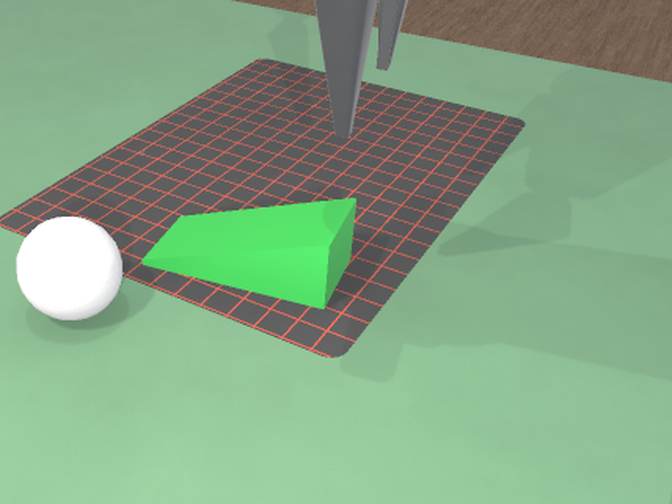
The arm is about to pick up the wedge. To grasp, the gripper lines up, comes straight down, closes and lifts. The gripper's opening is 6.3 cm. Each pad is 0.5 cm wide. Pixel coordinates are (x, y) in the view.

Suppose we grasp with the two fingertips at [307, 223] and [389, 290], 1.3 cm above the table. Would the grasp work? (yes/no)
no
